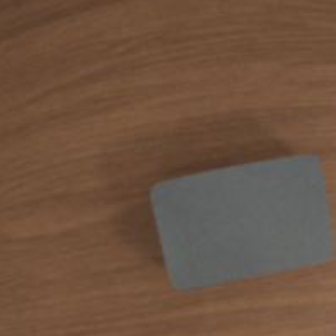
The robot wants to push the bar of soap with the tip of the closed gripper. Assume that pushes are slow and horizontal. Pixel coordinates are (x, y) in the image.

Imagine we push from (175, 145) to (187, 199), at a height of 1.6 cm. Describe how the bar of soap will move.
It slides, and turns counterclockwise by about 15° (seen from above).
